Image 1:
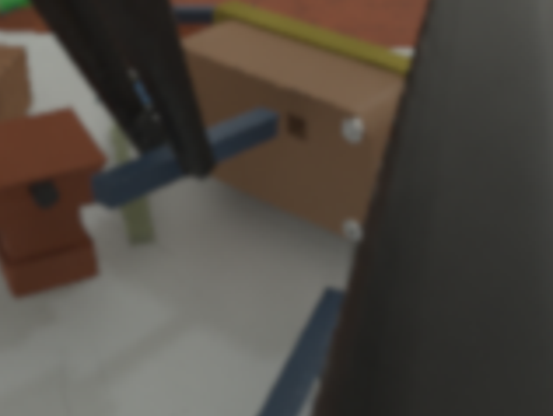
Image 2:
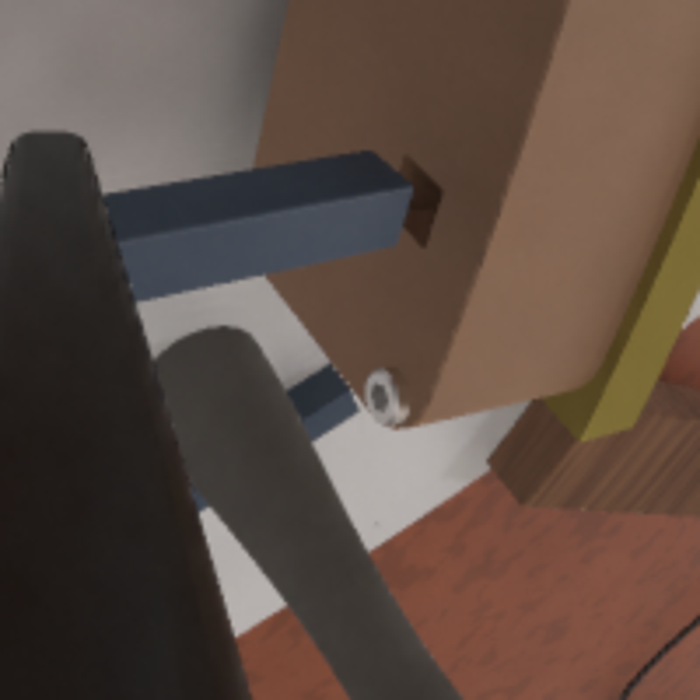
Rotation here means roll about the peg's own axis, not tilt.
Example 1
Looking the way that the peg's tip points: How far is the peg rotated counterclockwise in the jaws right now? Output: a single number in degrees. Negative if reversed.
-7
